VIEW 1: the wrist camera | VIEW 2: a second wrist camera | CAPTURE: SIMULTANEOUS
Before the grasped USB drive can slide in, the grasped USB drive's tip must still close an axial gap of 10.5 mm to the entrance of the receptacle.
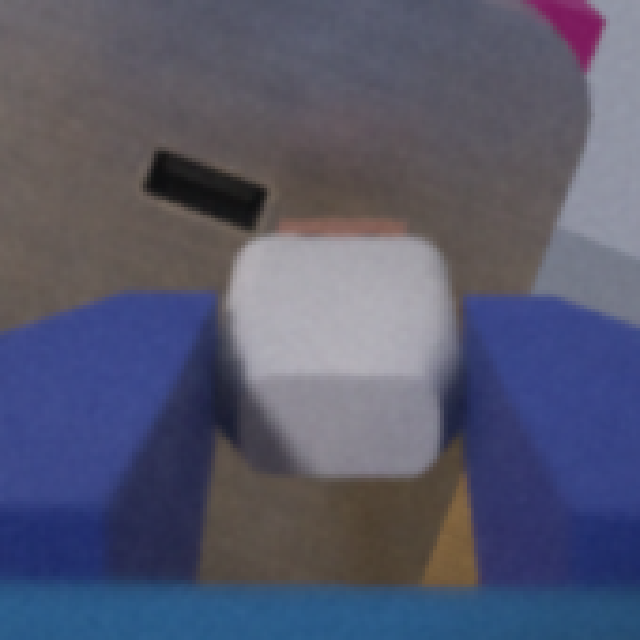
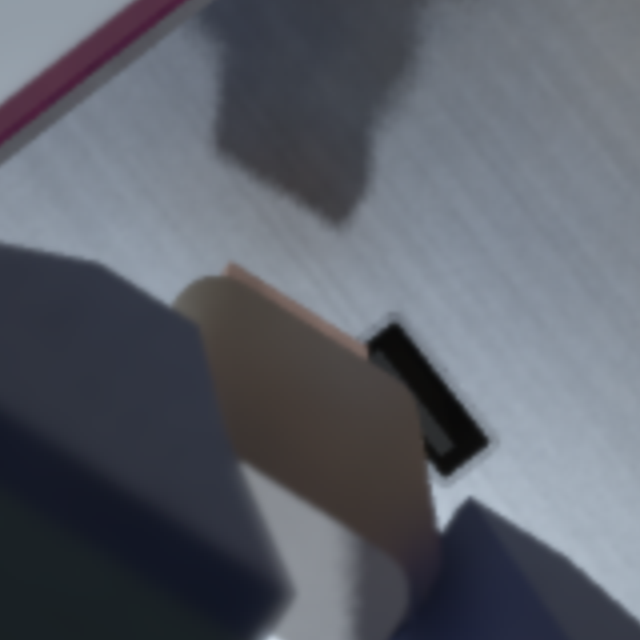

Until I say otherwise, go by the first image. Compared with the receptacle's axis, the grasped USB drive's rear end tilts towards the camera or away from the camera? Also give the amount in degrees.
Towards, 0.4°

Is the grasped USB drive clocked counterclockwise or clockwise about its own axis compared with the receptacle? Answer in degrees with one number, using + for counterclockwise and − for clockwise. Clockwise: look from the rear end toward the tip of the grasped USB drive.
19.8

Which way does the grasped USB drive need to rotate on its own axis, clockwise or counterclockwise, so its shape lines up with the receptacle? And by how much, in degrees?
Clockwise, 19.8°
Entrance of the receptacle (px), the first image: [205, 190]
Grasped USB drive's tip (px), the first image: [340, 243]
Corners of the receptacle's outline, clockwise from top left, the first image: [157, 146], [270, 189], [253, 233], [140, 191]
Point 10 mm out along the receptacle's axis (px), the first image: [195, 220]
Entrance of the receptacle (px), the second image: [419, 399]
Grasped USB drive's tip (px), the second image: [282, 328]
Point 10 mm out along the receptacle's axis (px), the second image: [429, 447]
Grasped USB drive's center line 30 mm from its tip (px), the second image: [281, 496]
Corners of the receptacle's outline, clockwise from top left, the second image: [347, 356], [395, 318], [492, 442], [443, 480]
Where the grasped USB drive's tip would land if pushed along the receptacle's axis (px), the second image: [282, 285]
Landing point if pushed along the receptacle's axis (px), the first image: [341, 209]
